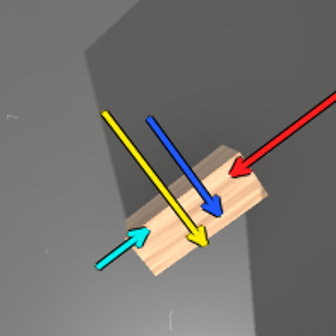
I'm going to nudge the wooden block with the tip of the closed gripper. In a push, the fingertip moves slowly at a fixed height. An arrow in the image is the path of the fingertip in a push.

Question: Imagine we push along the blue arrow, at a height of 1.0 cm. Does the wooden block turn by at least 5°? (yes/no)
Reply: yes
